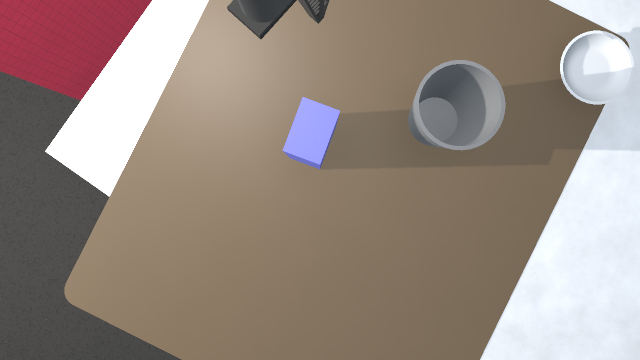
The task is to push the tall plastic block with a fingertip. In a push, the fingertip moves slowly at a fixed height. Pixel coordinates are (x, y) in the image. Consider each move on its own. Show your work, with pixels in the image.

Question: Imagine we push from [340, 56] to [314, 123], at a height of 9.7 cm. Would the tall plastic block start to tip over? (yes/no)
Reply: Center of mass: [312, 137]
The push is 9.7 cm up, and the edge of the base is 2.4 cm past the center of mass.
Tipping takes table friction over about 0.2, and most tables have more.
Answer: yes

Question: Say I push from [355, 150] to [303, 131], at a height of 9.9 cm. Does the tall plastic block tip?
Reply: Center of mass: [312, 137]
The push is 9.9 cm up, and the edge of the base is 1.7 cm past the center of mass.
Tipping takes table friction over about 0.2, and most tables have more.
Answer: Yes.
